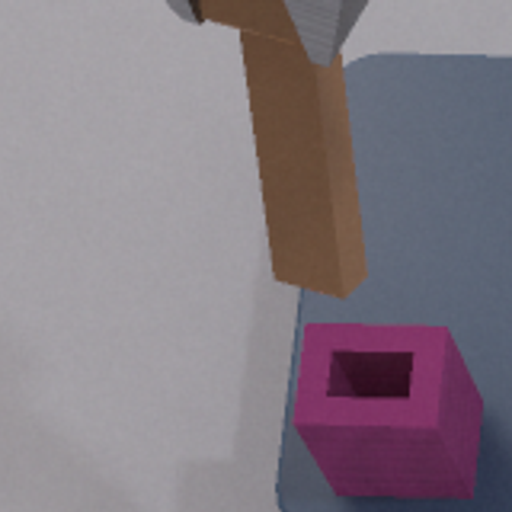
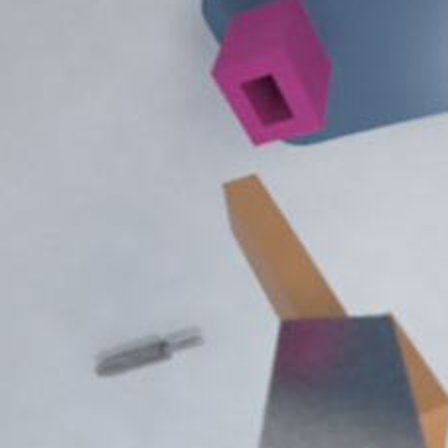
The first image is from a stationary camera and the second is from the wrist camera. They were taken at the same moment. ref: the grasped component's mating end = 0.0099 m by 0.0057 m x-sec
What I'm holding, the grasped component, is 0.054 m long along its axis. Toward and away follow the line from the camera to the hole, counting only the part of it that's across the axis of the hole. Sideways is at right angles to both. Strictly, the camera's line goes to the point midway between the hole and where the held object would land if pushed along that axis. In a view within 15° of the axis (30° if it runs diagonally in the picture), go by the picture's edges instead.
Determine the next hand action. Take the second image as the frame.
Swing the grasped component's tail end 25° left and 15° farther from the camera, pivoting on its tip. Twist it 19° counterclockwise, as seen from its tail end. Shift the grasped component 0.7 mm closer to the camera. Then guide it straight in.
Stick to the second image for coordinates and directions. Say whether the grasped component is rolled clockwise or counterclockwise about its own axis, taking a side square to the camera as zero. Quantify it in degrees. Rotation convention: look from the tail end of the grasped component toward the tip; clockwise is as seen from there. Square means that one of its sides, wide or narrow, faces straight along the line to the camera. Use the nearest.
Clockwise, 17°
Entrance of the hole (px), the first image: (370, 374)
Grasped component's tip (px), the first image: (321, 279)
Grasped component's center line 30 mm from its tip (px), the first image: (293, 66)
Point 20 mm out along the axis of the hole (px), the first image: (332, 304)
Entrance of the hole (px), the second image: (267, 101)
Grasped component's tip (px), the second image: (242, 202)
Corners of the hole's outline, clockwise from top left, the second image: (238, 83), (271, 73), (295, 118), (263, 127)
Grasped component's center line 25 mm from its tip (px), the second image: (300, 300)
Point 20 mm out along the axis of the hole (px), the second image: (250, 169)
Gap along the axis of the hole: 27.4 mm
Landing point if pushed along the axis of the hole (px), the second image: (266, 103)
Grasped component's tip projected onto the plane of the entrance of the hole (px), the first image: (374, 377)
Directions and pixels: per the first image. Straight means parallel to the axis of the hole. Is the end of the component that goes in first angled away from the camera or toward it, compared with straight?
toward
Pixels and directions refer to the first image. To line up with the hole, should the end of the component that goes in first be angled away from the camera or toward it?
away
